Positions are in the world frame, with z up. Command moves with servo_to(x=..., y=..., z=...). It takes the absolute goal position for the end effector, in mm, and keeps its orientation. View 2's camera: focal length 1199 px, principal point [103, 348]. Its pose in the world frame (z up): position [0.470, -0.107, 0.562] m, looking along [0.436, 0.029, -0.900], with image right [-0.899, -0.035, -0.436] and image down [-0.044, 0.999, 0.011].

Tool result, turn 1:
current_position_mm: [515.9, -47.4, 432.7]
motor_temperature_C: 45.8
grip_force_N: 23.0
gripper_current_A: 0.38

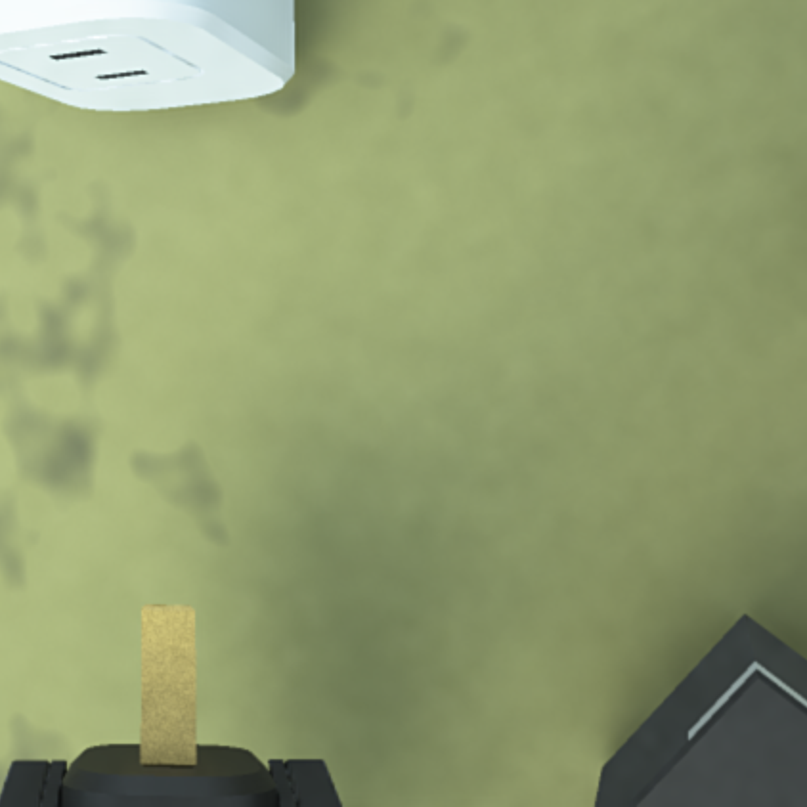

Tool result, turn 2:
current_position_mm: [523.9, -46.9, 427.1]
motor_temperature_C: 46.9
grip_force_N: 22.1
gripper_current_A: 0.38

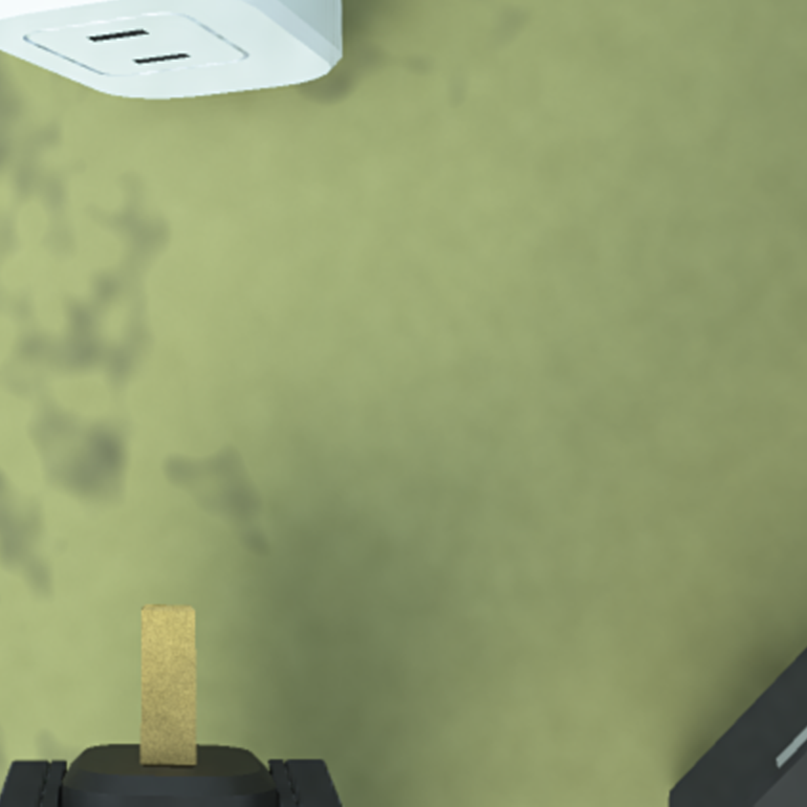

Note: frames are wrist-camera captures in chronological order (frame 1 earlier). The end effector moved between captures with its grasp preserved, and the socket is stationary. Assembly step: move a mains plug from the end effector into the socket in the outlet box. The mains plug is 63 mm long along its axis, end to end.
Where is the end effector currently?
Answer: [523.9, -46.9, 427.1]
